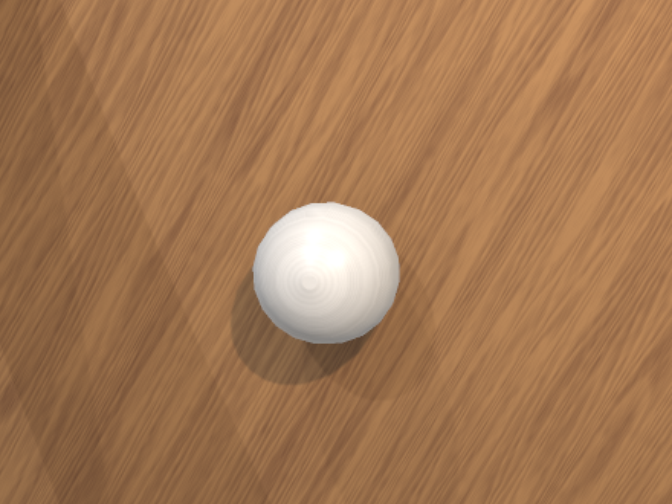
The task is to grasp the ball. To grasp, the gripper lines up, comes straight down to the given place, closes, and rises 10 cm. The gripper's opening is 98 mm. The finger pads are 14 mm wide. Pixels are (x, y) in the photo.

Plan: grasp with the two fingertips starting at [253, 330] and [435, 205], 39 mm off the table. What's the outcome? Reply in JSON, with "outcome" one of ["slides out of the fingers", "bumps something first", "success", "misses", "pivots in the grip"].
{"outcome": "success"}
